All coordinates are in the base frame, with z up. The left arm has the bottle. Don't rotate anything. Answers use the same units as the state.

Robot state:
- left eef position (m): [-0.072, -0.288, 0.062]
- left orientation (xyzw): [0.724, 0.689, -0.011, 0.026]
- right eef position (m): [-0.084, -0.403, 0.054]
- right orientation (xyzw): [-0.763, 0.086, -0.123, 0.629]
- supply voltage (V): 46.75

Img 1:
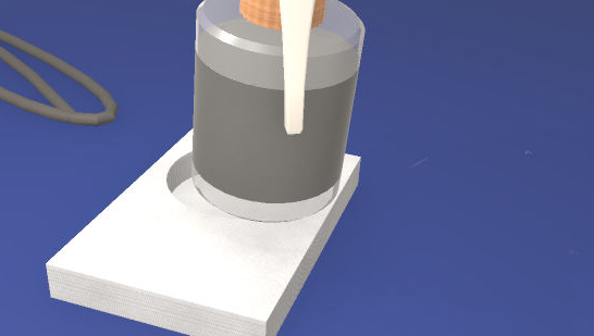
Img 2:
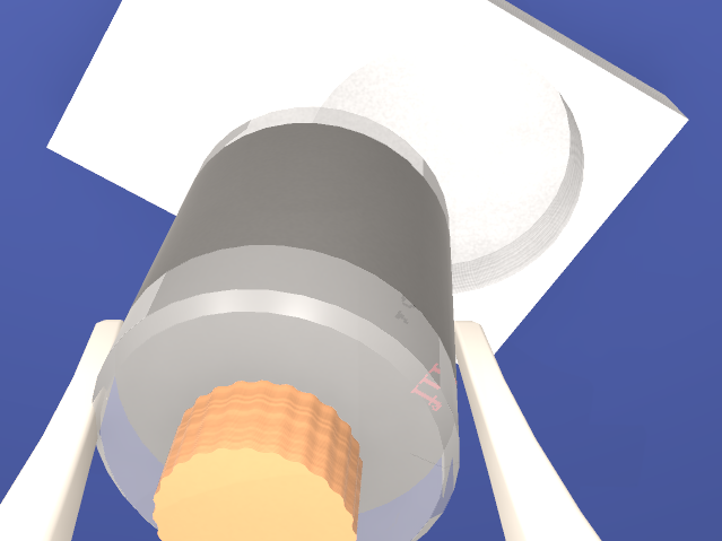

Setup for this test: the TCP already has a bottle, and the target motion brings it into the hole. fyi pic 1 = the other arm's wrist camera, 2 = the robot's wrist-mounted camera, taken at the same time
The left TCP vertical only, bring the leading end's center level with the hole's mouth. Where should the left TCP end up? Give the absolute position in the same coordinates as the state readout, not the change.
[-0.072, -0.288, 0.049]

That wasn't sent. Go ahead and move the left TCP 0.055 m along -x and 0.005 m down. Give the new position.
[-0.127, -0.288, 0.057]

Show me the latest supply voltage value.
46.75 V
